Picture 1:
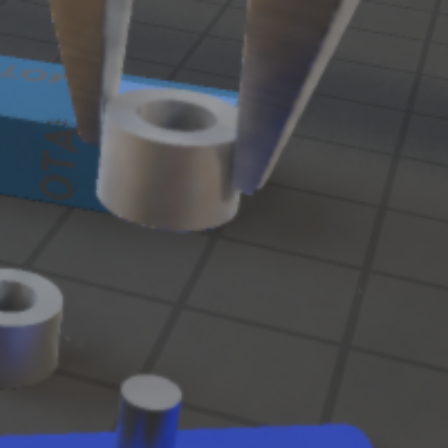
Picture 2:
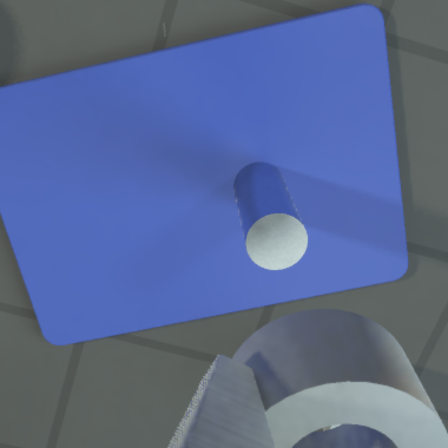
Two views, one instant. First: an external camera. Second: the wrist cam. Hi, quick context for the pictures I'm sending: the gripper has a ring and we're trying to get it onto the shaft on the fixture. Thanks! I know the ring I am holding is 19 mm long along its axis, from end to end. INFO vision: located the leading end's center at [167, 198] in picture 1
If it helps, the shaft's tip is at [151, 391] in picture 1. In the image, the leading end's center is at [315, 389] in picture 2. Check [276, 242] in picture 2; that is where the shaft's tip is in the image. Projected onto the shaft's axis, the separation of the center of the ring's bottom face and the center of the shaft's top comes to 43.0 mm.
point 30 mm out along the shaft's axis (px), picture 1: [166, 269]
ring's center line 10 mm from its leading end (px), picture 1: [172, 155]
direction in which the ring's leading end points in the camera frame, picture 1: [-0.08, 0.94, 0.34]
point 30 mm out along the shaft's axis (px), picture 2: [299, 312]
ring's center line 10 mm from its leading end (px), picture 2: [328, 430]
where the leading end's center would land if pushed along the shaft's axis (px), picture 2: [279, 270]
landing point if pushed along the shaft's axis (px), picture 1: [146, 374]
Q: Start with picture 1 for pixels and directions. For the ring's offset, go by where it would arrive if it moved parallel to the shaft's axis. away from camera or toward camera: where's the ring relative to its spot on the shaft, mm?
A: away from camera, 6.6 mm
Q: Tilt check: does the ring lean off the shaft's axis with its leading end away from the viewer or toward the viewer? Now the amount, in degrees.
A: 0°
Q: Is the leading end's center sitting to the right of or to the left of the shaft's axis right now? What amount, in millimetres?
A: 1.6 mm left
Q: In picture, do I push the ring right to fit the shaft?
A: Yes
